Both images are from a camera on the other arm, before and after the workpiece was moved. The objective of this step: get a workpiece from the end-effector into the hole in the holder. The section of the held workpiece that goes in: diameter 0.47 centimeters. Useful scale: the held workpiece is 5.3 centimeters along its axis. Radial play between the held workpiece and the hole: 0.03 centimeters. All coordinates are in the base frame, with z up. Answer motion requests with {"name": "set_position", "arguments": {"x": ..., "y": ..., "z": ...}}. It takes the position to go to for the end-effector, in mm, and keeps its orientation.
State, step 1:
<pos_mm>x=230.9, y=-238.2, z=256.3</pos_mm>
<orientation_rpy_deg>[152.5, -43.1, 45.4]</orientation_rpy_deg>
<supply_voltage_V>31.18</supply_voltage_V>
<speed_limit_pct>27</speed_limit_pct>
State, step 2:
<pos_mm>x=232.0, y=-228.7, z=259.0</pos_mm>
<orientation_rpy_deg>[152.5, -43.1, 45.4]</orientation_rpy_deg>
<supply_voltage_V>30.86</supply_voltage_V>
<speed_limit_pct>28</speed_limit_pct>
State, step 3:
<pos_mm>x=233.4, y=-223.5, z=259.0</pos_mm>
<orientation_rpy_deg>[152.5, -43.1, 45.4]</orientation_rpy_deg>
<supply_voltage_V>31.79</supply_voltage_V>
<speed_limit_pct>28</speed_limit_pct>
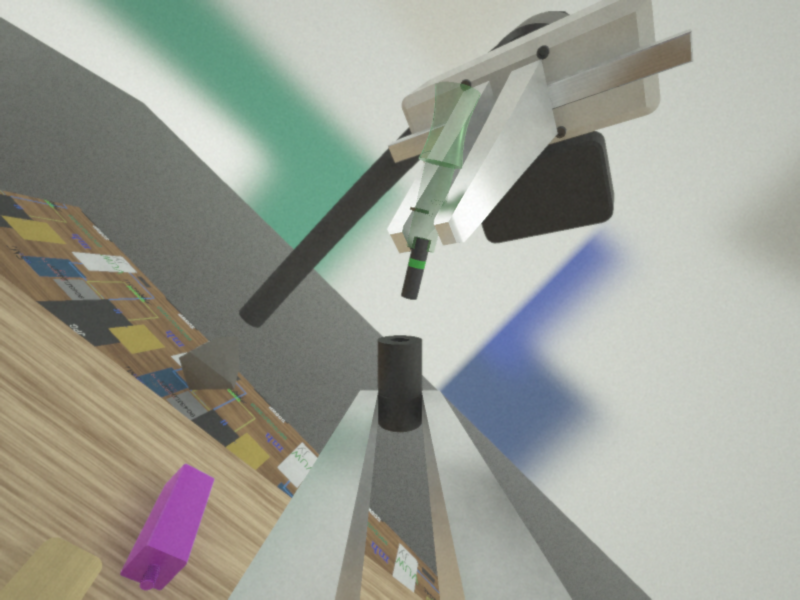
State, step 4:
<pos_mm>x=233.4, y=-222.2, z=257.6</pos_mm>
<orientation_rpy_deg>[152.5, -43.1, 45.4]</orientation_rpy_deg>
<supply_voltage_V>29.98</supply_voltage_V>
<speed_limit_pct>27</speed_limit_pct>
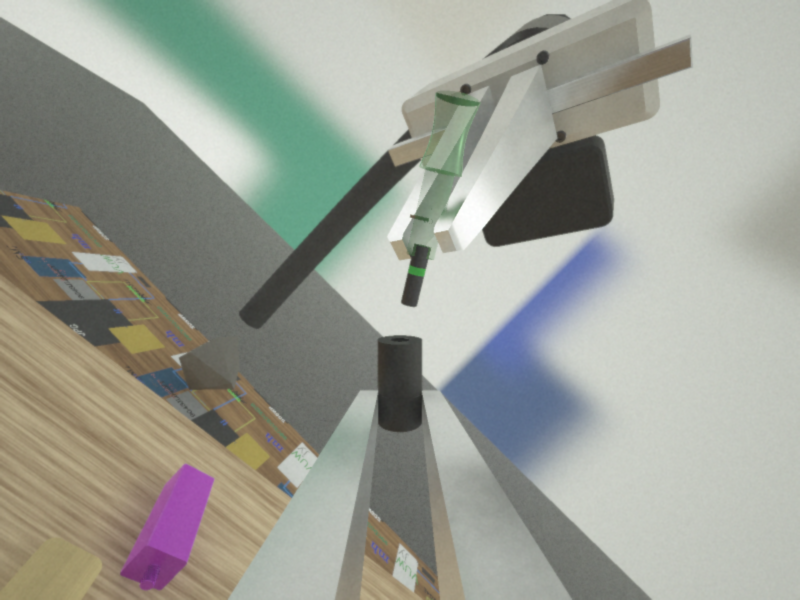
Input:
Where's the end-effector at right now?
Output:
x=233.4, y=-222.2, z=257.6

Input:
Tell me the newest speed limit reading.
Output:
27%

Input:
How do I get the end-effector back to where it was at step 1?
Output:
{"name": "set_position", "arguments": {"x": 230.9, "y": -238.2, "z": 256.3}}
